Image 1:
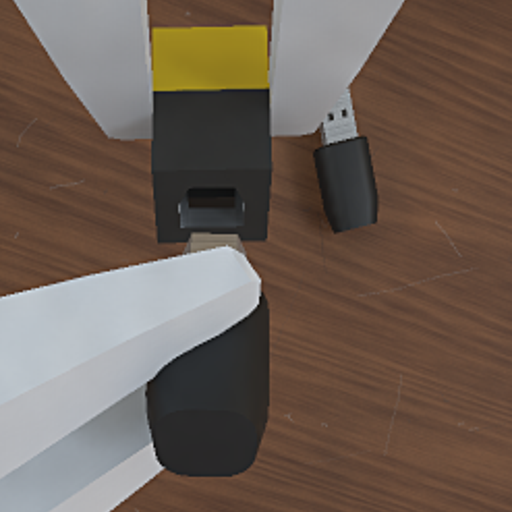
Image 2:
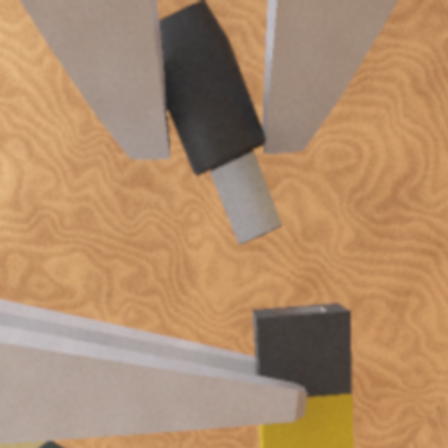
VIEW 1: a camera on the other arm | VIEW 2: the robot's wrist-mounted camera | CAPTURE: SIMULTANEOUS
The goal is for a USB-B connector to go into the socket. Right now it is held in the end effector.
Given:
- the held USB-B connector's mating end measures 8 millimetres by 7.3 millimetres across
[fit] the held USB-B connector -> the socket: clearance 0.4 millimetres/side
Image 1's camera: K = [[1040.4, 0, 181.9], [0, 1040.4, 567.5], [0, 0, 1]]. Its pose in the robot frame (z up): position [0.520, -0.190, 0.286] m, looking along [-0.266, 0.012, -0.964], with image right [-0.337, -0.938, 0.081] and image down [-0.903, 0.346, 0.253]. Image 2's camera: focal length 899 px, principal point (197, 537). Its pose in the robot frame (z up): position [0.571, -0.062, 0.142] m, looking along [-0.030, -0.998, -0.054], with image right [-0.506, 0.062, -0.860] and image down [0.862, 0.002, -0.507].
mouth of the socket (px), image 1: (211, 207)
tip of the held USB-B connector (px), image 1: (214, 258)
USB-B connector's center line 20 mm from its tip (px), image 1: (209, 362)
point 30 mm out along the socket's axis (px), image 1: (214, 405)
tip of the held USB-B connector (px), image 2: (259, 234)
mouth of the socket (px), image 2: (298, 310)
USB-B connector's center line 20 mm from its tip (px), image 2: (210, 108)
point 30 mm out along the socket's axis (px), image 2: (291, 110)
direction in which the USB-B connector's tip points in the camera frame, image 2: [0.40, 0.85, 0.33]
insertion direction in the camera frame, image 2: [0.08, 0.94, 0.33]
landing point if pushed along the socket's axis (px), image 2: (263, 312)
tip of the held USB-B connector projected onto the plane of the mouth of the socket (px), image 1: (213, 178)

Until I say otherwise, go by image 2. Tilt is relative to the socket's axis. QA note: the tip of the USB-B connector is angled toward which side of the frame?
Right

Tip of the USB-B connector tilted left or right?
Right

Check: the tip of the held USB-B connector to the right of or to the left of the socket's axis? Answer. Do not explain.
left

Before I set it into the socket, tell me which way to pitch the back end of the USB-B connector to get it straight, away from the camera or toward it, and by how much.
Away from the camera by 4°
